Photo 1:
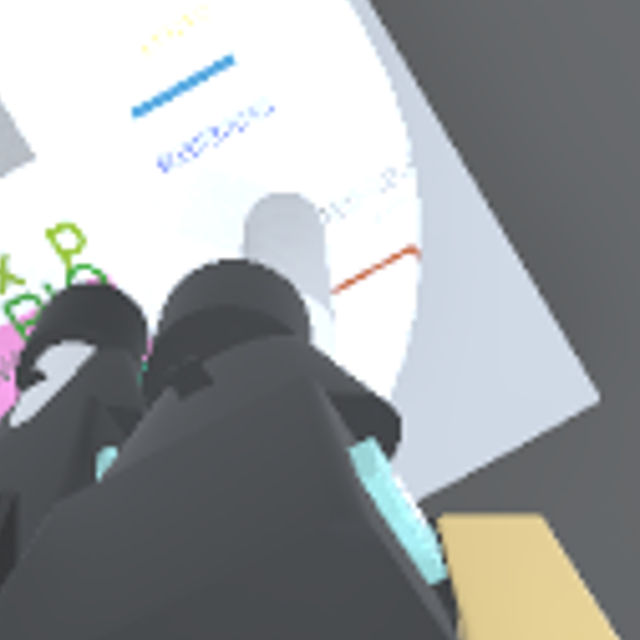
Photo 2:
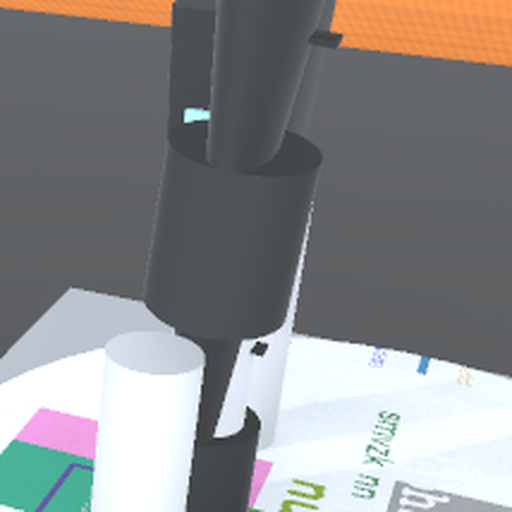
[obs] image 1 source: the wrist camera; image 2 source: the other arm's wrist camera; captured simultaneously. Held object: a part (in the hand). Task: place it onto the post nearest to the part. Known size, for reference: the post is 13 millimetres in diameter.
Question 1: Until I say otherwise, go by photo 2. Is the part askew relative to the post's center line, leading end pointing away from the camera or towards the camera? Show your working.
Leading end at (213, 306)
30 mm back along its center line: (257, 78)
If it were straight, that would be at (244, 72)
The difference has a component of 3.6 px towards the camera
At about 2.1 px/mm, that's 3.6 / 2.1 = 1.7 mm
Its rear end leans asin(1.7 / 30) = 3° that way, so its leading end points away from the camera
=> away
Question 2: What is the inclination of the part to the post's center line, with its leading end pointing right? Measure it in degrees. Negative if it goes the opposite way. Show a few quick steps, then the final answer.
Leading end at (213, 306)
30 mm back along its center line: (257, 78)
If it were straight, that would be at (244, 72)
The difference has a component of 13.5 px right
At about 8.68 px/mm, that's 13.5 / 8.68 = 1.6 mm
Its rear end leans asin(1.6 / 30) = 3° that way, so its leading end points left
=> -3
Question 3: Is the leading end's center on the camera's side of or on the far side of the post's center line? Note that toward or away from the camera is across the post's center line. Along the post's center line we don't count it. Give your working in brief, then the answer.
Photo 2: leading end at (213, 306), post at (154, 352)
Photo 1: leading end at (235, 331), post at (285, 339)
Let g be the gap along the axis, d the offset away from photo 2's camera, and s the offset to the right in photo 2
s ≈ 6.8 mm
In photo 2 it looks 6.6 mm out along the axis: 0.9 g + 0.43 d - 0.01 s = 6.6
In photo 1 it looks -6.1 mm across the axis (right is positive): -0.73 d - 0.68 s = -6.1
Solving: g = 6.4 mm, d = 2.0 mm
=> far side
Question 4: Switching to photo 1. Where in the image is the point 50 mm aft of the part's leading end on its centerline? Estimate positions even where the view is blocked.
(219, 490)
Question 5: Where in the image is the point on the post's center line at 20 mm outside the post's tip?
(286, 401)
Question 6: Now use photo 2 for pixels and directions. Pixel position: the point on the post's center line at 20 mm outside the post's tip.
(171, 206)
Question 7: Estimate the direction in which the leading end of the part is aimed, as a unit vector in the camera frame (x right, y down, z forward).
[-0.07, 0.84, 0.53]
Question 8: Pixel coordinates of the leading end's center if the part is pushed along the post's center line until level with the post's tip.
(207, 351)
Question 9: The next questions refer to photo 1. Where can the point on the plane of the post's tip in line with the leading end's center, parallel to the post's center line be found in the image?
(236, 313)
